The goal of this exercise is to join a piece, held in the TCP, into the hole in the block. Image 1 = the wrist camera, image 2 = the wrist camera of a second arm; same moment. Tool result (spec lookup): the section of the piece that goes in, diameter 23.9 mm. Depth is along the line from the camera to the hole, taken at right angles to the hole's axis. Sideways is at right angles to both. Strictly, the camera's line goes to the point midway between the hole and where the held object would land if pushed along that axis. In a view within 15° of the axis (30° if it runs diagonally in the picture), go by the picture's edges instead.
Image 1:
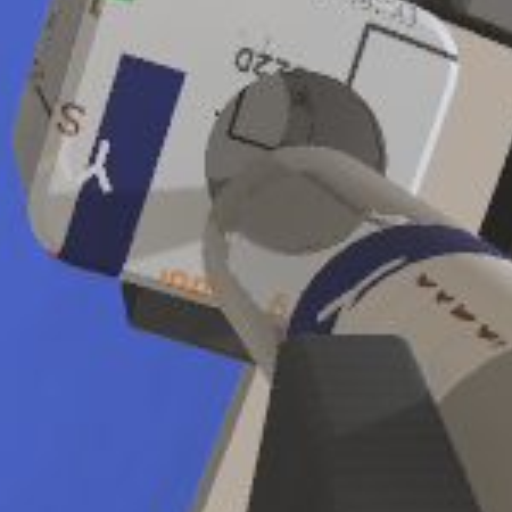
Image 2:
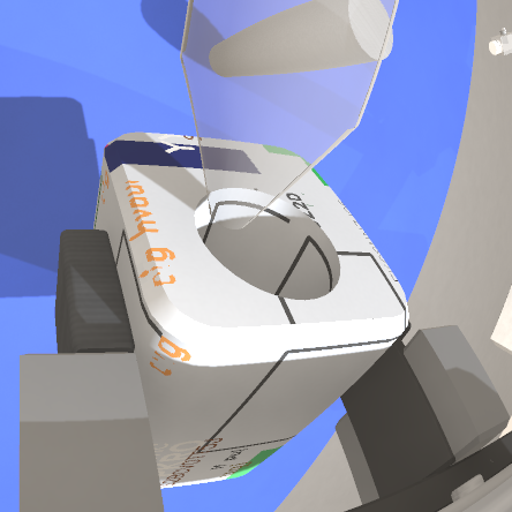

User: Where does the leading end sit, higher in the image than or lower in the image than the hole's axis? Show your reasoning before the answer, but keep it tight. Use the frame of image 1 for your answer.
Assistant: Leading end at (261, 207), hole at (297, 164)
Gap along the axis ≈ 1.0 mm
Pushed straight in, it lands at (259, 205)
Its miss has a component of 43.1 px down in the image
Scale that way ≈ 7.41 px/mm
Offset = 43.1 / 7.41 = 5.8 mm
So: lower
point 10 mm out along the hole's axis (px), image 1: (317, 178)
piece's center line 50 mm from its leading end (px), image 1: (379, 322)
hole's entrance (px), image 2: (270, 236)
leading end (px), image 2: (228, 216)
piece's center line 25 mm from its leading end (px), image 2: (278, 55)
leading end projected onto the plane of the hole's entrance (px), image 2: (225, 221)
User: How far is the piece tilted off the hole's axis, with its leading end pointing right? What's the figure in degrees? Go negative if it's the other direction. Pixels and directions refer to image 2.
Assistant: 0
